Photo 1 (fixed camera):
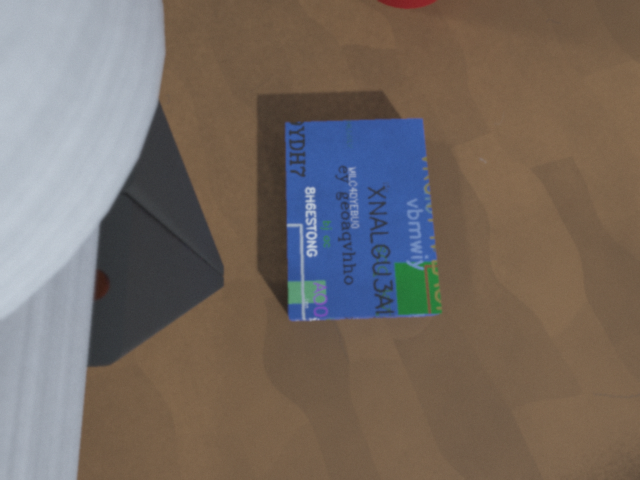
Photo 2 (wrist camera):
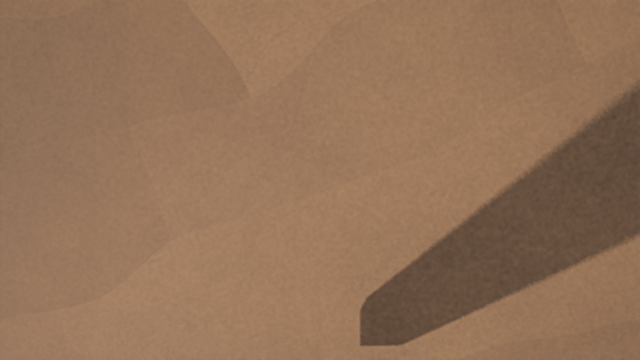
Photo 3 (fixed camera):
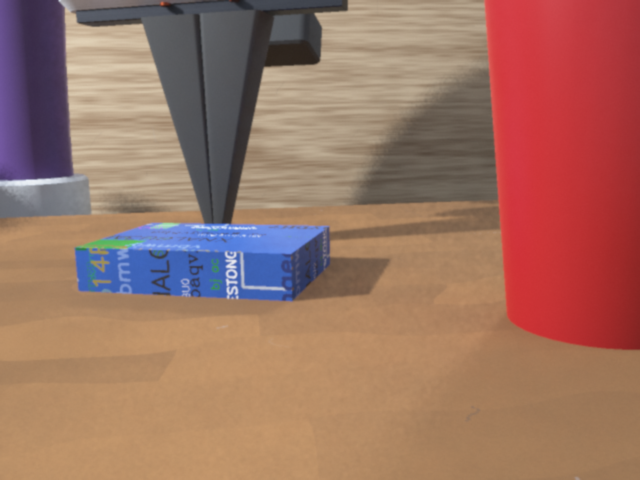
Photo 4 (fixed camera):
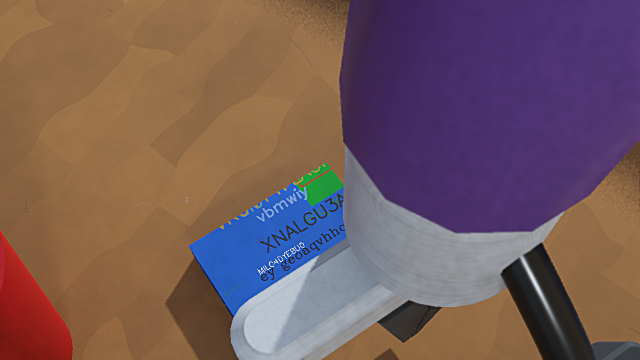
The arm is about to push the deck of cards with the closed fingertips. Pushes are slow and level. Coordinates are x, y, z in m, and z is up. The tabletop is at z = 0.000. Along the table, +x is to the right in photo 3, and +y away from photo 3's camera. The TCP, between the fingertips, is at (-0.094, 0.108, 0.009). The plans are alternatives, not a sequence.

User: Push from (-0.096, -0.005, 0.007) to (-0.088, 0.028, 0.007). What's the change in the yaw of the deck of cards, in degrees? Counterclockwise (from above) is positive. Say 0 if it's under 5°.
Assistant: 0

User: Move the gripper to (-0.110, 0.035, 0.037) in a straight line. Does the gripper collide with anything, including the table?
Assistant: No

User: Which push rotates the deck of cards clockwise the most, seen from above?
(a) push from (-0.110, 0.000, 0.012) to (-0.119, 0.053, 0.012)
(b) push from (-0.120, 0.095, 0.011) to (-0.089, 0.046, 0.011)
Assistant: (a)

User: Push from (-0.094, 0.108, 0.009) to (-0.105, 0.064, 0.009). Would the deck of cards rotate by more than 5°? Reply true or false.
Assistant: true

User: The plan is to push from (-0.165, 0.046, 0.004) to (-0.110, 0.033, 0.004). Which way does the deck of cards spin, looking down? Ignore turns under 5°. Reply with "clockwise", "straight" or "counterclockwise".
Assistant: counterclockwise

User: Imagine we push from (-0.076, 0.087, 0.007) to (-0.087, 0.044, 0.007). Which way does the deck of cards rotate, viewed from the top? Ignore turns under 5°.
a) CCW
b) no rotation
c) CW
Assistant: b
